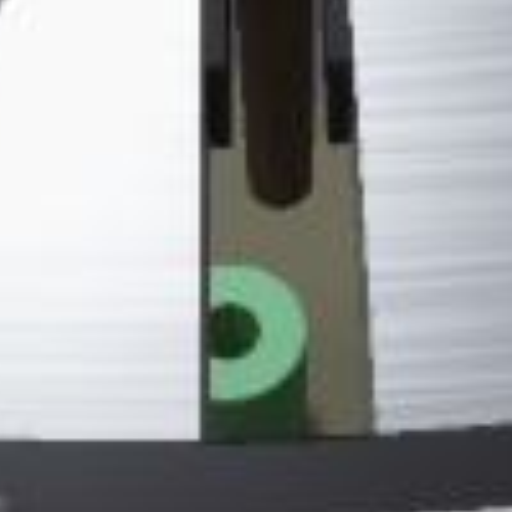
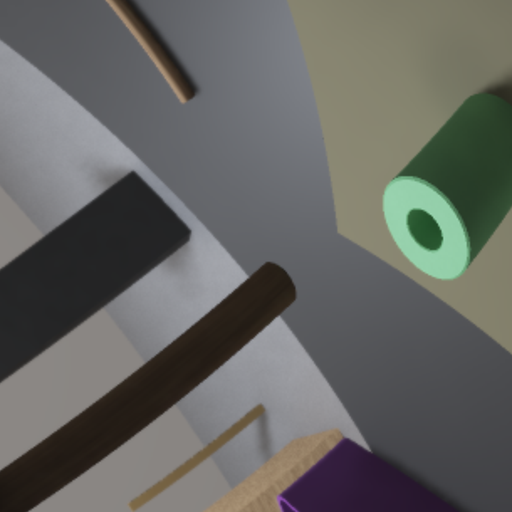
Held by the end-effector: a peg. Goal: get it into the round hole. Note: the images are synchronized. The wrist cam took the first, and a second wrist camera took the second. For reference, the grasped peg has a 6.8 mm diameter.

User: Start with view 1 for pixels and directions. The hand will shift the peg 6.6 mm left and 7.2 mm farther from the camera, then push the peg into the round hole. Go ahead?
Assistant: Not yet. That move goes the wrong way. Move the peg 6.6 mm left and 7.2 mm closer to the camera. Then guide it straight in.
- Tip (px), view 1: (280, 181)
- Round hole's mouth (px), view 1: (229, 331)
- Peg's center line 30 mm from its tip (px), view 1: (276, 51)
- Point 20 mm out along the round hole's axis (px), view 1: (222, 268)
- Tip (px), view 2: (281, 280)
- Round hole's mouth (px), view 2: (424, 230)
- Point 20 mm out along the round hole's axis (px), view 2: (352, 306)
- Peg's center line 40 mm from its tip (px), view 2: (64, 456)
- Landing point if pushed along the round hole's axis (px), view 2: (379, 188)
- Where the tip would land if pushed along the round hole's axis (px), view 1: (282, 272)
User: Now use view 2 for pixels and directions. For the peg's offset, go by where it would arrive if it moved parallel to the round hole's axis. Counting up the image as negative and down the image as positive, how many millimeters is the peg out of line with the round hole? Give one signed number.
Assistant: -9.5 mm
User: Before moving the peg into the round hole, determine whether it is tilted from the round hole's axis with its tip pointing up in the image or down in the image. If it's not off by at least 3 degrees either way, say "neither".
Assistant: neither
